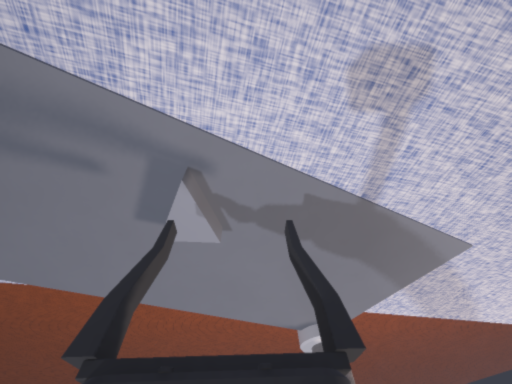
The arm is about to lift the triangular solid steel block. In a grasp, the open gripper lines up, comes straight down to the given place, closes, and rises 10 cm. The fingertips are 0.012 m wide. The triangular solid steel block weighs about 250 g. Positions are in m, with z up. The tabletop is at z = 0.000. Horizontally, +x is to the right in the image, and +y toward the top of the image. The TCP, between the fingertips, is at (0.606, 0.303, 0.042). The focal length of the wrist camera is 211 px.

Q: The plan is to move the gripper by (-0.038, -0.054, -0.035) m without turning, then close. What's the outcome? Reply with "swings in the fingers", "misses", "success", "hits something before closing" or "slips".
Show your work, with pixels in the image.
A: Open fingertips: (158, 239) and (236, 239)
Their height above the table: 0.006 m
Way in: clear.
Between the pads: nothing. They close 0.004 m to the side of it.
Answer: misses
